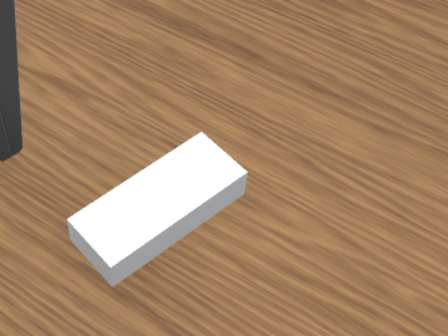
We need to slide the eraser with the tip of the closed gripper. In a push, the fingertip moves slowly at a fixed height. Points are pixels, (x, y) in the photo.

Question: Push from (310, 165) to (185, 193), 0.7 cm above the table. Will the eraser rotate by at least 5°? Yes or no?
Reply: No
